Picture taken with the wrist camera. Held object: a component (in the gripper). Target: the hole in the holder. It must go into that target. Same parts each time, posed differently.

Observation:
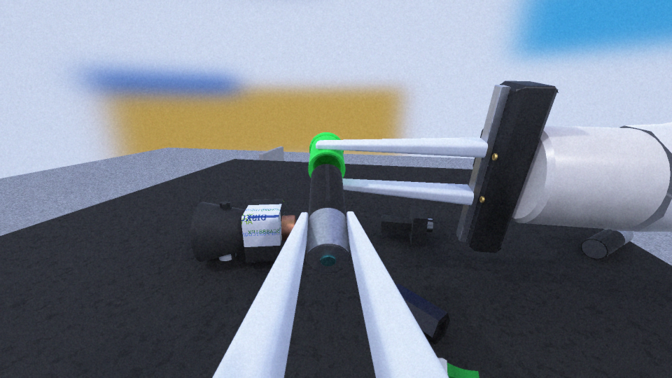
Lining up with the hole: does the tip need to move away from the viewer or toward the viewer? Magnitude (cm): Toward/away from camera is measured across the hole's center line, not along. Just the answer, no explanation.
0.57 cm away
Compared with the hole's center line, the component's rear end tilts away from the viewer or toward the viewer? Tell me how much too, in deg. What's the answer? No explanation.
8° away

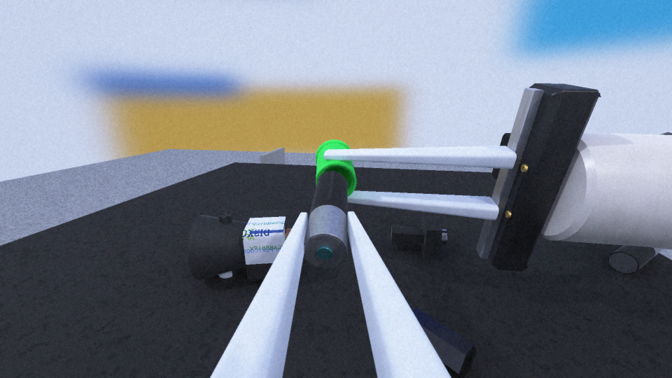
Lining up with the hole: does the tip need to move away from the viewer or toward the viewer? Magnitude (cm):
0.02 cm away
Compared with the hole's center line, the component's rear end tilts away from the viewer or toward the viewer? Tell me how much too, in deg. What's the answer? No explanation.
0°

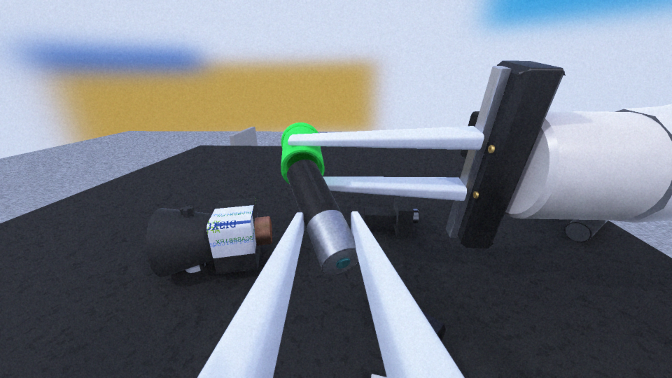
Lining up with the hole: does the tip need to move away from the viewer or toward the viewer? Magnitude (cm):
0.03 cm toward
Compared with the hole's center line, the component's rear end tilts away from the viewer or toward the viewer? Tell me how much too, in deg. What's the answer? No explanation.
12° away

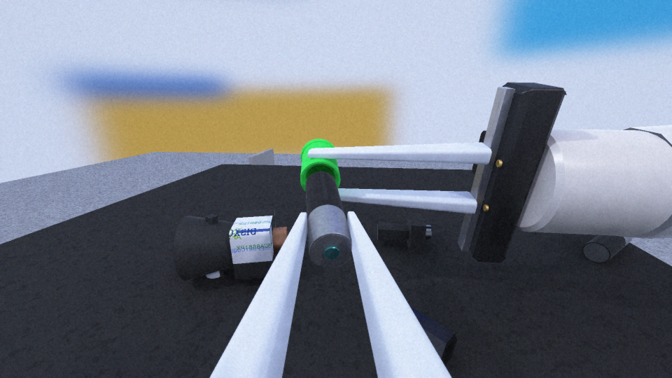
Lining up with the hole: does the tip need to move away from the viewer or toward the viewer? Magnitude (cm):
0.03 cm away
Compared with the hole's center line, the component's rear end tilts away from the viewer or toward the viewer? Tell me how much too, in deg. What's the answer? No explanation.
0°

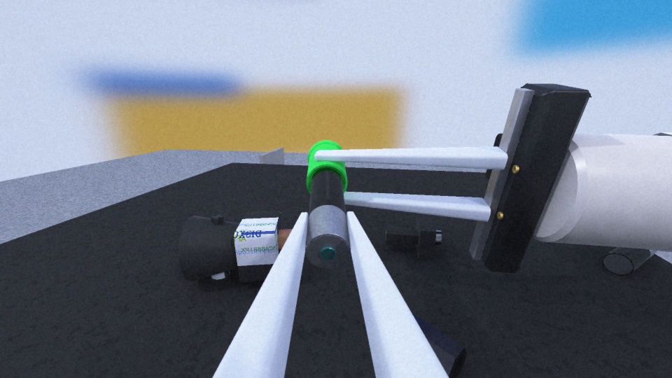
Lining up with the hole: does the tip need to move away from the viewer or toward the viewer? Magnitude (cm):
0.00 cm
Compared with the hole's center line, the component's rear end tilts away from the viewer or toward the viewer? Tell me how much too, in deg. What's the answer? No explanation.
0°
